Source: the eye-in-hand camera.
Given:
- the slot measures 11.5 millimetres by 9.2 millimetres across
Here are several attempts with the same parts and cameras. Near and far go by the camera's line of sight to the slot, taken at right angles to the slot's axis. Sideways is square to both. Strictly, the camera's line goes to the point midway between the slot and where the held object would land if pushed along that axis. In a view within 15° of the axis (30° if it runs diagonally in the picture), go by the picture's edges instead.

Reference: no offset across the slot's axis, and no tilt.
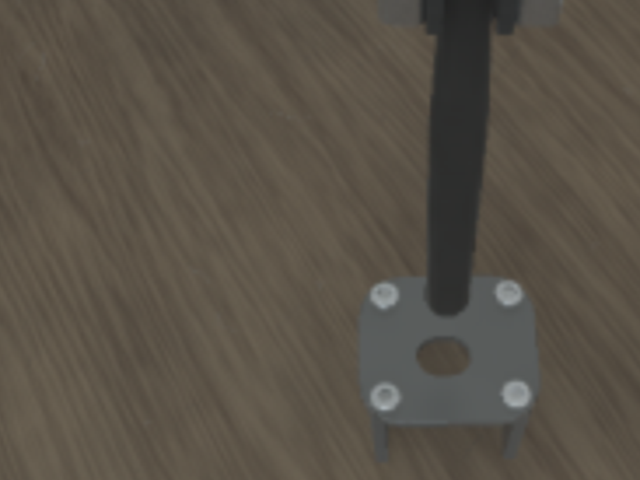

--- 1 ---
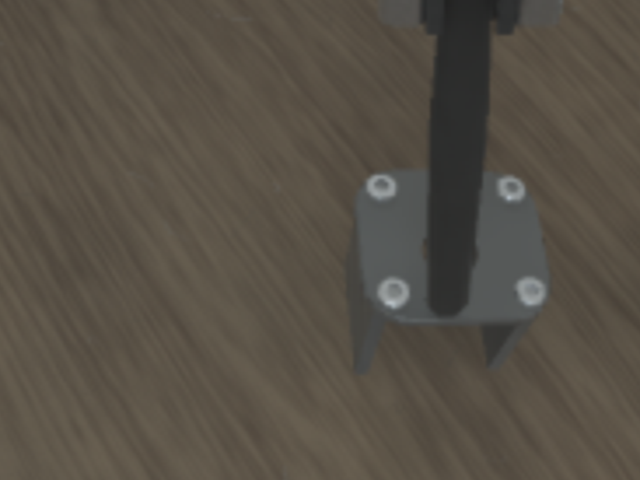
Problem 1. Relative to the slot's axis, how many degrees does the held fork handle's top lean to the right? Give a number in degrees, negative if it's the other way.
-11

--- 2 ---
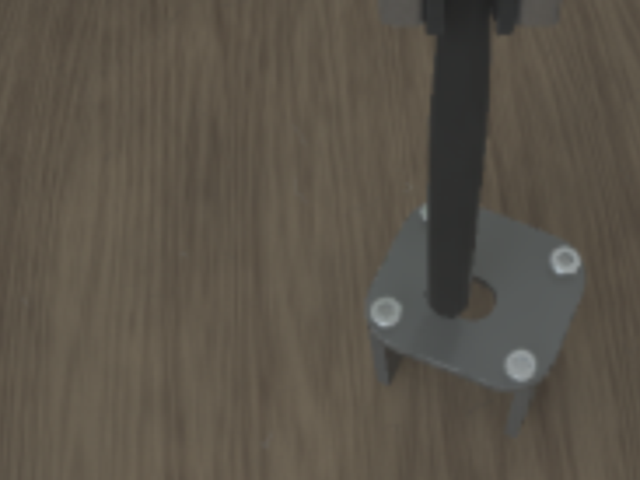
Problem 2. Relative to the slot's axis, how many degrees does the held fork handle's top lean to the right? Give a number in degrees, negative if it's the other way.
1

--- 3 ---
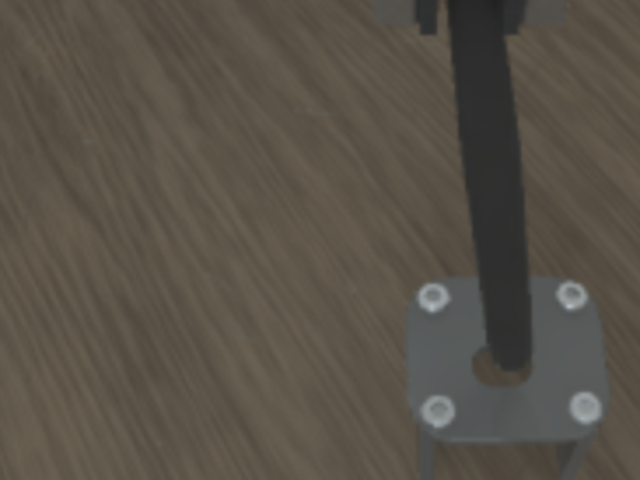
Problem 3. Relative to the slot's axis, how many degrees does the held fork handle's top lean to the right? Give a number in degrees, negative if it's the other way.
-10

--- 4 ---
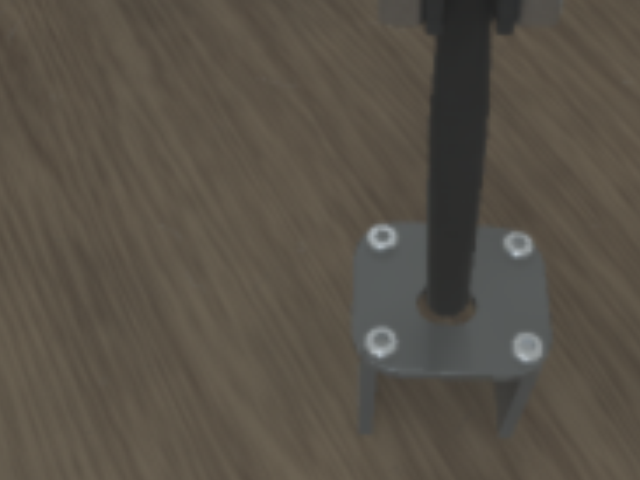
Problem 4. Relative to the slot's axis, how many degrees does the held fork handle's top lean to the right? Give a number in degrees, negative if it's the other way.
-4

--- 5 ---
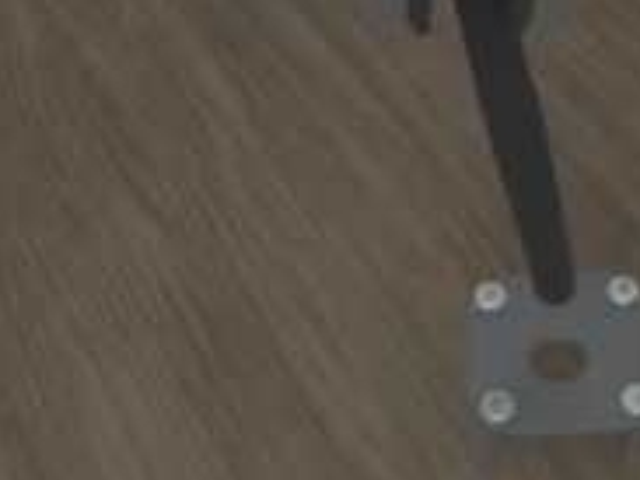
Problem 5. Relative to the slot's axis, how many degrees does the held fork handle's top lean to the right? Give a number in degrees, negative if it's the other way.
-9
